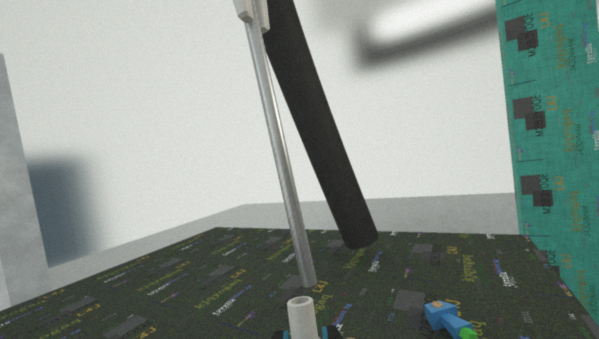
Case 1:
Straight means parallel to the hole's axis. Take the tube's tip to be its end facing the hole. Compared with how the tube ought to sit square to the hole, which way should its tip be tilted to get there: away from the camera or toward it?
Toward it
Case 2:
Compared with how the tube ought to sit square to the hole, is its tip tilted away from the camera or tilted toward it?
Away from the camera
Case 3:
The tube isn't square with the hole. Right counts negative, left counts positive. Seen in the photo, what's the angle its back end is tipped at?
4.7°
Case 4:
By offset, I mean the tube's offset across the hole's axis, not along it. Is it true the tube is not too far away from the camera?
No
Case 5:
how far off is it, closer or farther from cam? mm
farther, 8.1 mm
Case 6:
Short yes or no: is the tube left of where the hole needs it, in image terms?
No
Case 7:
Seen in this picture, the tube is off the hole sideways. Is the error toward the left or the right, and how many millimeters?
Toward the right, 4.7 mm
